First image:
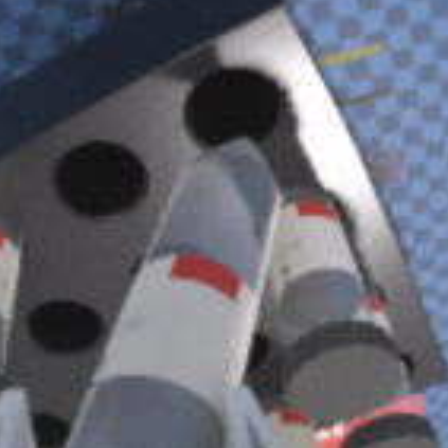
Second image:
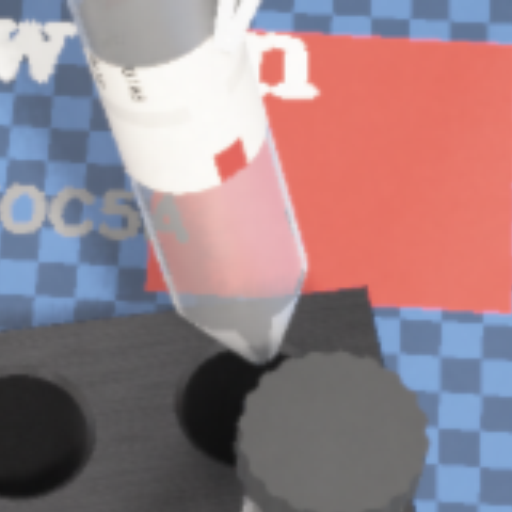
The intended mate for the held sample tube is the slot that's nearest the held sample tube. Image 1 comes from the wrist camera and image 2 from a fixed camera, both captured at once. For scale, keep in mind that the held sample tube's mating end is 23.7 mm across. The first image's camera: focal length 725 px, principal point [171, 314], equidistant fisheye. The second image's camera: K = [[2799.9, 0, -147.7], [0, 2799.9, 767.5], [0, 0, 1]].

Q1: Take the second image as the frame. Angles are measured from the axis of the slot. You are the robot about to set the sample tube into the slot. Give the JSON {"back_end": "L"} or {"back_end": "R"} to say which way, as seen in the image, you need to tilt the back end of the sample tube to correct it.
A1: {"back_end": "R"}
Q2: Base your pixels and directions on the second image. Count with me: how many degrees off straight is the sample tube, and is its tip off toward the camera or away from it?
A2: 4 degrees, toward the camera.
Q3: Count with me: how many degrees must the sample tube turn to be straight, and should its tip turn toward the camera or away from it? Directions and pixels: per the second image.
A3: 4 degrees, away from the camera.
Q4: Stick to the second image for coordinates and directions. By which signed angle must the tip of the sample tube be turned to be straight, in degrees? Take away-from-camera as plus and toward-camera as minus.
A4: +4°
